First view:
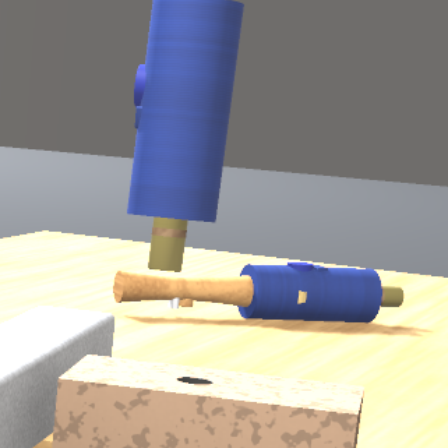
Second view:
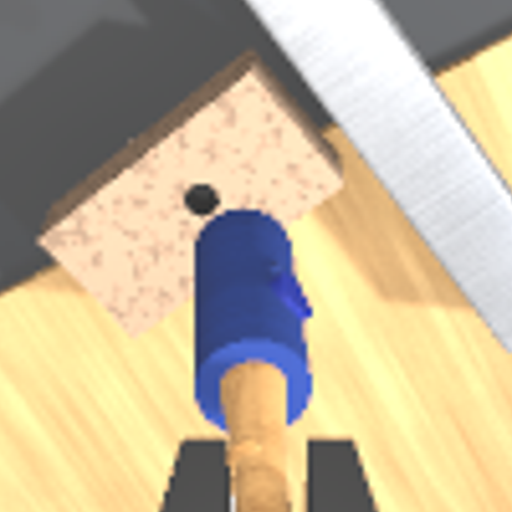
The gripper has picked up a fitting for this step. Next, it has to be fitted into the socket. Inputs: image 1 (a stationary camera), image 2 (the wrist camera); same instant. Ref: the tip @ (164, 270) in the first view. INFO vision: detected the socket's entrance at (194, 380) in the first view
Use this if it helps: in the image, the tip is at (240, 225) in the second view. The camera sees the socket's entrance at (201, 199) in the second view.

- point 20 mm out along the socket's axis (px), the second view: (195, 254)
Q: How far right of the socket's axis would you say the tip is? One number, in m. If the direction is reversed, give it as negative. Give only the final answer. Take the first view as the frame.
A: -0.0062
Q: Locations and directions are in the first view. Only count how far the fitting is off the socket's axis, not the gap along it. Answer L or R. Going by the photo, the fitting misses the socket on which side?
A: L
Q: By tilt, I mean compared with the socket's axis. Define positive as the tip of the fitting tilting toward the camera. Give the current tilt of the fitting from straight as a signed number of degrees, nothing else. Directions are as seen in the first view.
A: 5
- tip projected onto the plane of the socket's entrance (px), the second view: (242, 183)
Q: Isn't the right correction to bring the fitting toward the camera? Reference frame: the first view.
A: Yes
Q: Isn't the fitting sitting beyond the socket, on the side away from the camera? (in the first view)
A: Yes
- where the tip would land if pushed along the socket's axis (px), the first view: (153, 373)
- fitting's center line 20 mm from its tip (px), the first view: (181, 135)
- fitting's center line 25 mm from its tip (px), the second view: (248, 320)
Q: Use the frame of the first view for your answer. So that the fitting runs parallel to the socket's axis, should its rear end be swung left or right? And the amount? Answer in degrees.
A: 1 degree left
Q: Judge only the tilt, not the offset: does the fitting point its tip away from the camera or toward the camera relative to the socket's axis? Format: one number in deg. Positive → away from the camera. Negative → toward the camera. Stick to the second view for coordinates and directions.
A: -4
